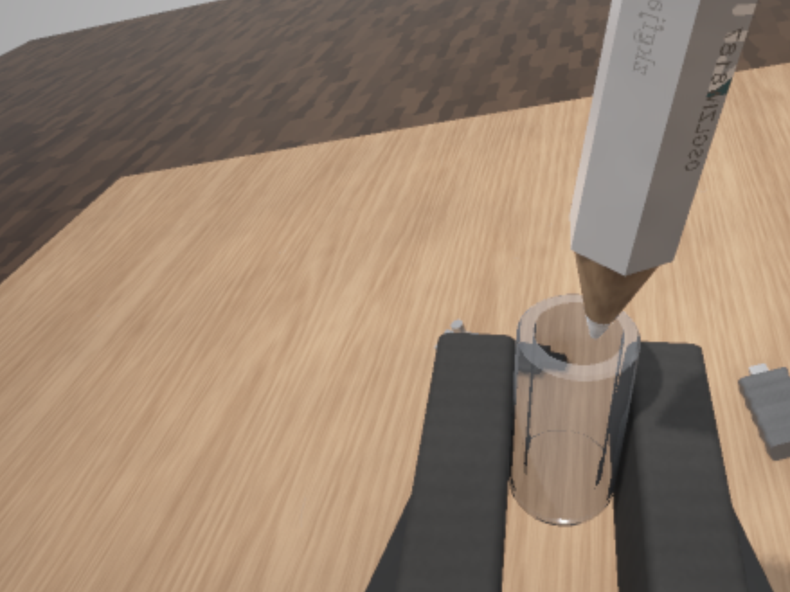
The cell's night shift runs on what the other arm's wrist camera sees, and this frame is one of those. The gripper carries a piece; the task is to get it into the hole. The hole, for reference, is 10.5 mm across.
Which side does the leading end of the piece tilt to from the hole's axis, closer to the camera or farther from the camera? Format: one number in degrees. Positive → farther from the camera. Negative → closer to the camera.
3
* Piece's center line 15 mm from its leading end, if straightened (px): x=613, y=198
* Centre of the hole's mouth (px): x=579, y=331
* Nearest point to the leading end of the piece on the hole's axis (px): x=586, y=266
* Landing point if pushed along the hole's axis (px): x=585, y=404
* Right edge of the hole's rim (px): x=624, y=338
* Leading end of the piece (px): x=594, y=335
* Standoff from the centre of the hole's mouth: 9.4 mm
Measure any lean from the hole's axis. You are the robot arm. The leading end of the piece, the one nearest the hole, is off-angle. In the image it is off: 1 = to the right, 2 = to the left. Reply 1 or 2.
2
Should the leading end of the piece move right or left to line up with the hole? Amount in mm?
1.7 mm left
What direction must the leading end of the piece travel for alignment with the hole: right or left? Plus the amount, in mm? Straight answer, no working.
1.7 mm left
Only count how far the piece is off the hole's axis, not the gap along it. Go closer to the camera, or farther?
Farther.
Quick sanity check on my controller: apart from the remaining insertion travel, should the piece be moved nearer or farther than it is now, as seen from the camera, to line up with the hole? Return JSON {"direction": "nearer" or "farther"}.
{"direction": "farther"}
